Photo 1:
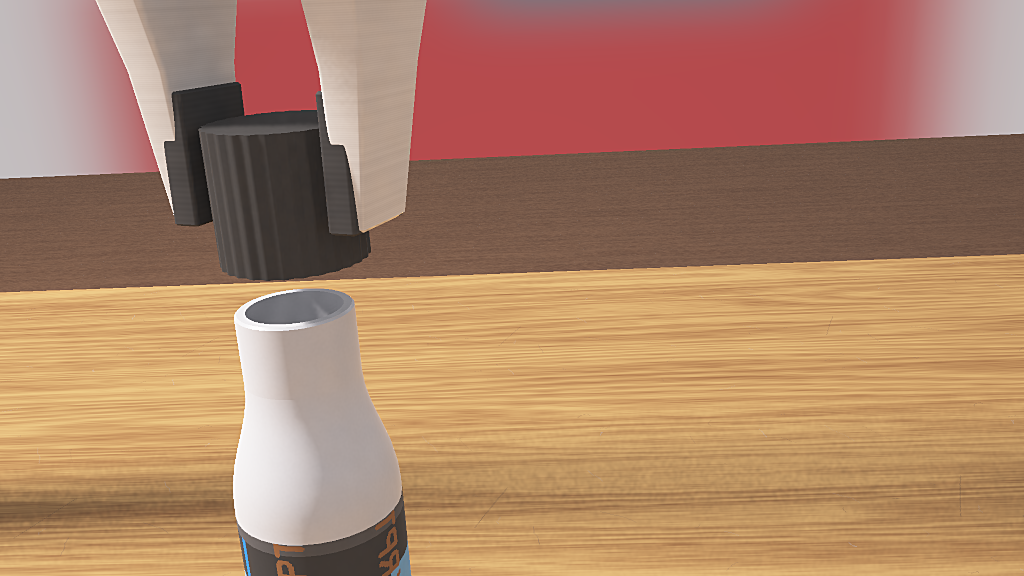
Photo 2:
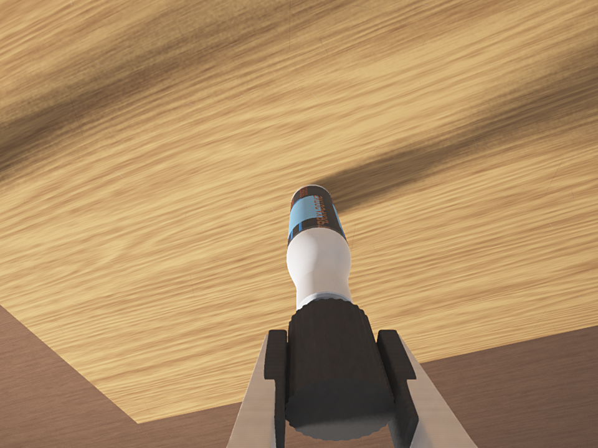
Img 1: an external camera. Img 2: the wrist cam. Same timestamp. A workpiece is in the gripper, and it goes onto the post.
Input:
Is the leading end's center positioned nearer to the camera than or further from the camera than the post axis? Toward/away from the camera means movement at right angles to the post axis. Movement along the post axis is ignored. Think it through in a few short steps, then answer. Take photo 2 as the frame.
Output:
Photo 2: leading end at (328, 329), post at (325, 315)
Photo 1: leading end at (296, 257), post at (294, 306)
Let g be the gap along the axis, d the offset away from photo 2's camera, and s the offset to the right in photo 2
s ≈ 0.4 mm
In photo 2 it looks 5.3 mm out along the axis: 0.72 g + 0.69 d = 5.3
In photo 1 it looks 10.7 mm out along the axis: 0.95 g - 0.28 d - 0.15 s = 10.7
Solving: g = 10.4 mm, d = -3.2 mm
So: nearer

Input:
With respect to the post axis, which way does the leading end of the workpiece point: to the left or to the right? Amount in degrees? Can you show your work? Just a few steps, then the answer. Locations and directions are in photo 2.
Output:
Leading end at (328, 329)
20 mm back along its center line: (335, 379)
If it were straight, that would be at (335, 379)
The difference has a component of 0.0 px to the left
At about 3.09 px/mm, that's 0.0 / 3.09 = 0.0 mm
Its rear end leans asin(0.0 / 20) = 0° that way
So: 0°

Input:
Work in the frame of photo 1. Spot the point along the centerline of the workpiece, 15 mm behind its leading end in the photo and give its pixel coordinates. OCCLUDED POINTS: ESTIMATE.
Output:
(288, 190)

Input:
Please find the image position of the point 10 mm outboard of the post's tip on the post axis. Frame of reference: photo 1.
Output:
(288, 263)

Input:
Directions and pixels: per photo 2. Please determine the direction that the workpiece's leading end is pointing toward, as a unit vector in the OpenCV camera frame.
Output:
[0.00, -0.44, 0.90]

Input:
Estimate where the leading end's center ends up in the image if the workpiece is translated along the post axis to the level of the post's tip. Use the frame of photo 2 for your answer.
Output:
(326, 309)

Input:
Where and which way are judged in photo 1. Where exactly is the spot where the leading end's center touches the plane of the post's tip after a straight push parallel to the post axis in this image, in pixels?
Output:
(302, 302)
